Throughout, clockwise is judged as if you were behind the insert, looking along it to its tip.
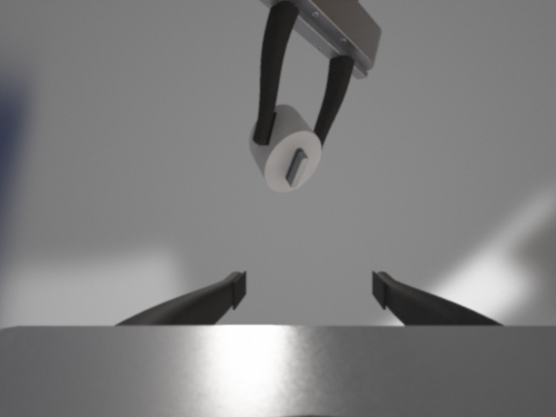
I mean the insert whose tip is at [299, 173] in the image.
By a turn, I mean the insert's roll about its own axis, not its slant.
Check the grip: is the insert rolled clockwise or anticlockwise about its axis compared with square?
clockwise

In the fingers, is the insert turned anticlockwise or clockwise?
clockwise
